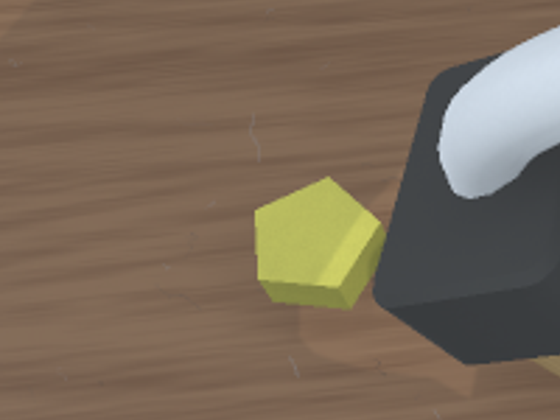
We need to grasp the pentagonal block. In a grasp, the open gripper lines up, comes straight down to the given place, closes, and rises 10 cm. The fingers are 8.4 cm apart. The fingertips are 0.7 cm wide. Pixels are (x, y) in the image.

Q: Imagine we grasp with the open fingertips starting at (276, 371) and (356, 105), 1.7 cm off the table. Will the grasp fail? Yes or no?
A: Yes
